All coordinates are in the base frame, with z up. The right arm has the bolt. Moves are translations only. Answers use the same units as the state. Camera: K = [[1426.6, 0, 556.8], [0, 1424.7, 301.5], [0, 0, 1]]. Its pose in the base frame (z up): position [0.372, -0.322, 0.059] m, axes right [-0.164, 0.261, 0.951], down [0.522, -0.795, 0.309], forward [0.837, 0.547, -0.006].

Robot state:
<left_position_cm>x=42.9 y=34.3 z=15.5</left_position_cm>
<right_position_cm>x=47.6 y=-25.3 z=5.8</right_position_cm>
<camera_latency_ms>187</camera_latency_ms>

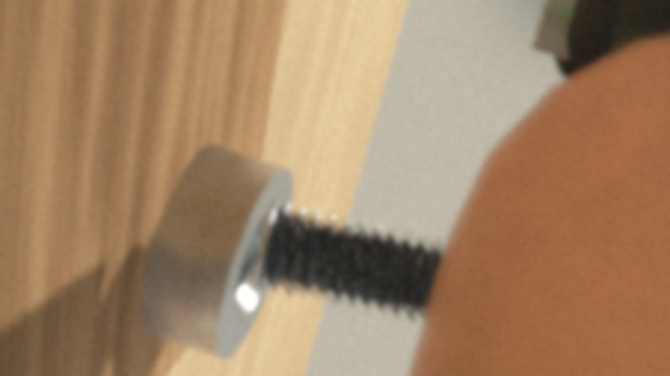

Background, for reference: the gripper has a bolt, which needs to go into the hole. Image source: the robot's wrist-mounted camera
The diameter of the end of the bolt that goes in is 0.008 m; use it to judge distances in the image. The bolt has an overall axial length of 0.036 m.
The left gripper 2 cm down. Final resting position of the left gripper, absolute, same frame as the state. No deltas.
x=42.9 y=34.3 z=13.5
